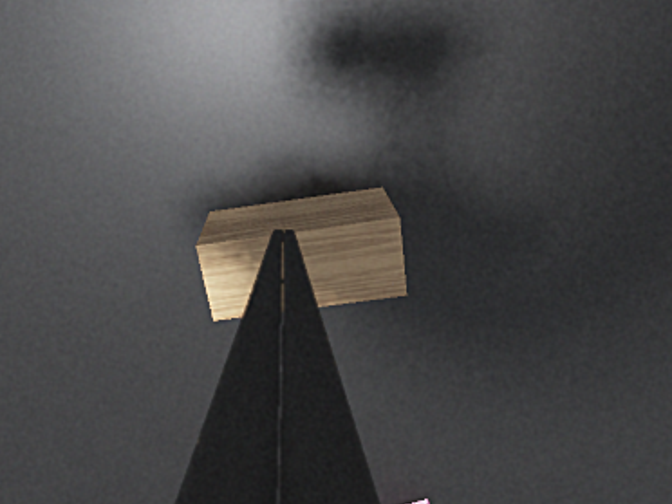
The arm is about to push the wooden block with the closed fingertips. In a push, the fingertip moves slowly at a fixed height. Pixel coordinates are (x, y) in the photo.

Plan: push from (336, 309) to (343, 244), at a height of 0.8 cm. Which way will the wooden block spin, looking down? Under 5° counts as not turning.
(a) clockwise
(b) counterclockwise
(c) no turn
b
